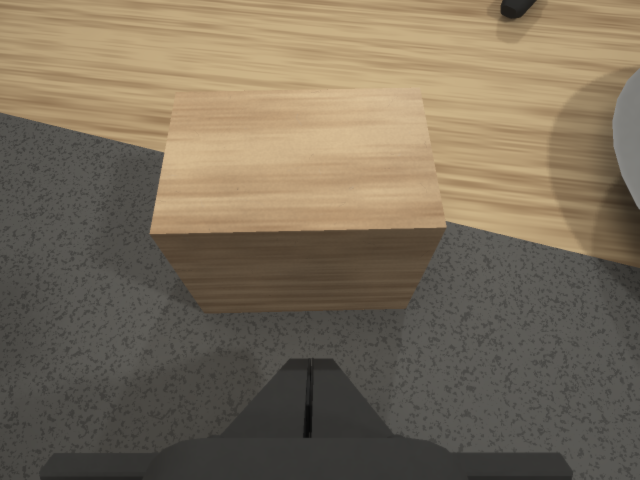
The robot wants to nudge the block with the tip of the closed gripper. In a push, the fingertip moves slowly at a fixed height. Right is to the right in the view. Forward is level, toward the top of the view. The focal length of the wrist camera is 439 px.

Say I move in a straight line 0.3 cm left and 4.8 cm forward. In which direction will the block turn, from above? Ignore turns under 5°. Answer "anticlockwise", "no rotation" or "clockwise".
no rotation
